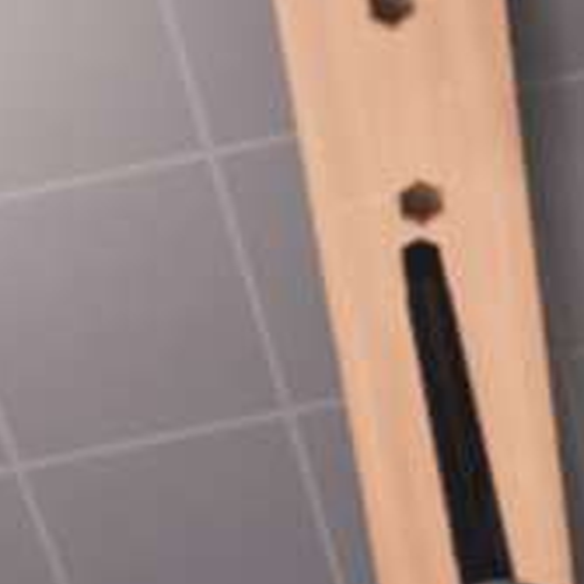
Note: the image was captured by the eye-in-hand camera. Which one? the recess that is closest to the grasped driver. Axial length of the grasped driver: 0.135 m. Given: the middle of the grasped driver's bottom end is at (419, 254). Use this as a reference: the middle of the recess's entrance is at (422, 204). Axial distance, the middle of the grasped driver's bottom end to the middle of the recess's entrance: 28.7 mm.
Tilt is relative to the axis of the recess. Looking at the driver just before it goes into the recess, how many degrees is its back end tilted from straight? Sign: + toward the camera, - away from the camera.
-9°
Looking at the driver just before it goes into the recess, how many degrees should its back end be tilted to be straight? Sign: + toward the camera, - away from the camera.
+9°
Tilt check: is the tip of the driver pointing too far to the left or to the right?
left
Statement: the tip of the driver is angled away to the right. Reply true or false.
false
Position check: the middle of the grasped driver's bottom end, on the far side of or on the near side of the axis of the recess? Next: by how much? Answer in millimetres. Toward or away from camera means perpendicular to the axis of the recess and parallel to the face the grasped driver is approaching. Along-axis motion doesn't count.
5 mm to the near side
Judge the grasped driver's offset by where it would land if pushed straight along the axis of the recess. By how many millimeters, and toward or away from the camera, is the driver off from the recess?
5 mm toward the camera.
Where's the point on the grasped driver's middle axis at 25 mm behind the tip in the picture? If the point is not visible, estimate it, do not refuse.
(444, 371)
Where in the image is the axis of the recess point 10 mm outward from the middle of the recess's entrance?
(423, 232)
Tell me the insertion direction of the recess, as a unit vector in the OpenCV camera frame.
[-0.07, -0.49, 0.87]
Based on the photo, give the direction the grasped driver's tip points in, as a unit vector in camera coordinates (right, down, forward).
[-0.16, -0.62, 0.77]
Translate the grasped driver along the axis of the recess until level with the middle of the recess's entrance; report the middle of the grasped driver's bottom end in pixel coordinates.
(417, 172)
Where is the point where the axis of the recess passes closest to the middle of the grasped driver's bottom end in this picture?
(424, 289)
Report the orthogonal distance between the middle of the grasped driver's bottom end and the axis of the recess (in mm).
5
